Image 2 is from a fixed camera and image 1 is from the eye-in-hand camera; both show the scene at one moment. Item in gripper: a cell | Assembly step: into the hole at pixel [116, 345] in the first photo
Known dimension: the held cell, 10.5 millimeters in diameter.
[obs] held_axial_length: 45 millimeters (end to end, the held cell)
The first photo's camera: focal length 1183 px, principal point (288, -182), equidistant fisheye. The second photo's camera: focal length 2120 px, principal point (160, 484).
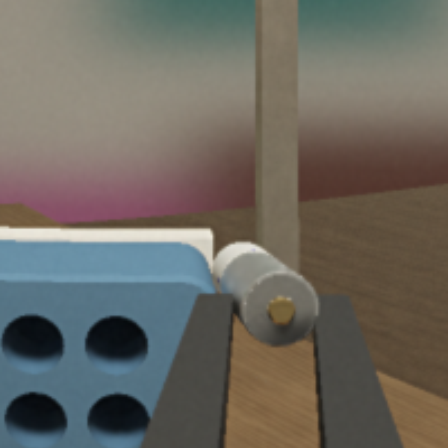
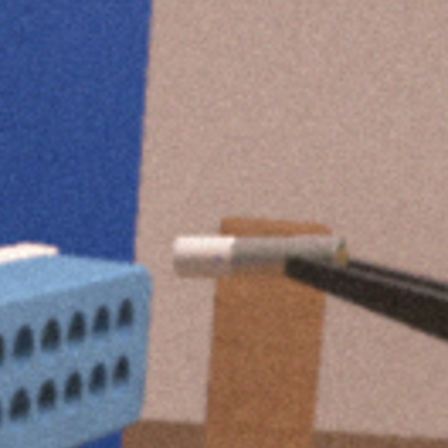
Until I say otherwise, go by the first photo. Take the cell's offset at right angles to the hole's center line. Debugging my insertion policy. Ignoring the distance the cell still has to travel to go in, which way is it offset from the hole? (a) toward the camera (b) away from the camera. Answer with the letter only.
a

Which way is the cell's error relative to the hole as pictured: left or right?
Right

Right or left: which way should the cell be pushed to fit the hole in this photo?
It should be pushed to the left.

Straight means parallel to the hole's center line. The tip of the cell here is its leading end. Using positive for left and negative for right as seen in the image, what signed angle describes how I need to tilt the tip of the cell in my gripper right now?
-2°

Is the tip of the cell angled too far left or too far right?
Too far left

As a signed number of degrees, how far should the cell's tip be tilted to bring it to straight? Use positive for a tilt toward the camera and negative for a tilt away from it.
+7°

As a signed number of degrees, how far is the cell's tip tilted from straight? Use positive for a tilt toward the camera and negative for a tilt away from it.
-7°
